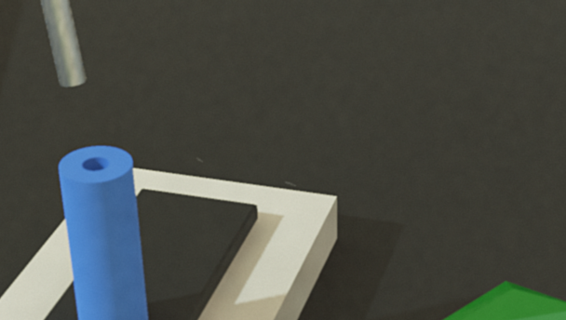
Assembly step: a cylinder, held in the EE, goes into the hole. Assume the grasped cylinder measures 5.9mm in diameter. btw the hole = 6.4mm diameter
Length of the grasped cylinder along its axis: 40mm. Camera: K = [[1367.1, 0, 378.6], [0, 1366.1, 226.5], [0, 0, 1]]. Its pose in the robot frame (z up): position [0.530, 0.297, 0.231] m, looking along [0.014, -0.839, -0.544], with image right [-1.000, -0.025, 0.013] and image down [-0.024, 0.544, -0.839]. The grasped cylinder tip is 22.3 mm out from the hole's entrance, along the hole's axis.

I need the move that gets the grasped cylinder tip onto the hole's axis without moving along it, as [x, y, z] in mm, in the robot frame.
[-2.4, -2.2, 0.0]
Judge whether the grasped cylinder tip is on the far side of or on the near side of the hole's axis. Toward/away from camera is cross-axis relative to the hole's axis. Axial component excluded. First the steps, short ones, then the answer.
Tip at (73, 82), hole at (95, 164)
Gap along the axis ≈ 22.3 mm
Pushed straight in, it lands at (83, 168)
Its miss has a component of 3.2 px to the near side
Scale that way ≈ 2.15 px/mm
Offset = 3.2 / 2.15 = 1.5 mm
Answer: near side
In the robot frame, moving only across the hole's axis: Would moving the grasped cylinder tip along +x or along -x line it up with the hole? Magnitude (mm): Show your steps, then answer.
Move right ≈ 2.9 mm, along [-0.97, -0.25, 0.00]
Move to the far side ≈ 1.5 mm, along [0.25, -0.97, 0.00]
x: 2.9 × -0.97 + 1.5 × 0.25 = -2.4 mm
Answer: -x, 2.4 mm
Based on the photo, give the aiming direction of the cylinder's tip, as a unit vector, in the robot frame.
[-0.13, 0.14, -0.98]
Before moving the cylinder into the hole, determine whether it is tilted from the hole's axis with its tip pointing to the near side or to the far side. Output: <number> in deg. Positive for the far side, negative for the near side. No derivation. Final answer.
-10
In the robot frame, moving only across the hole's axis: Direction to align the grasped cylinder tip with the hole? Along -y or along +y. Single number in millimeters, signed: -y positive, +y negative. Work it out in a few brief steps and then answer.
Move right ≈ 2.9 mm, along [-0.97, -0.25, 0.00]
Move to the far side ≈ 1.5 mm, along [0.25, -0.97, 0.00]
y: 2.9 × -0.25 + 1.5 × -0.97 = -2.2 mm
Answer: 2.2
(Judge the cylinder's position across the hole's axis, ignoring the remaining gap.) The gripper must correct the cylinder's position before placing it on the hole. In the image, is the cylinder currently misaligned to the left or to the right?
To the left
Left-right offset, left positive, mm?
2.9 mm
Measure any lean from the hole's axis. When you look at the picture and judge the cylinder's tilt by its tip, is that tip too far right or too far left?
The tip is too far right.
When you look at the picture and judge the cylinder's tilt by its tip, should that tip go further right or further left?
The tip should go further left.
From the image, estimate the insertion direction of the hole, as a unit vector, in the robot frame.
[0.00, 0.00, -1.00]
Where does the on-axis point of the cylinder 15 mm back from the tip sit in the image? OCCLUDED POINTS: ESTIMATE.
(58, 17)
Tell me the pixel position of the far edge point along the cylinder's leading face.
(72, 78)
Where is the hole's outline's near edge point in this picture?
(96, 170)
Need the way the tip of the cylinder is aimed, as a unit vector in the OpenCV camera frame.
[0.12, 0.90, 0.41]
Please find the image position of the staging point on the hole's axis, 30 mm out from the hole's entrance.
(82, 46)
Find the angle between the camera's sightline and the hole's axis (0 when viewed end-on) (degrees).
60°
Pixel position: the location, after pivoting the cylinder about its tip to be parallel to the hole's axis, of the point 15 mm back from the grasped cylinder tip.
(65, 20)
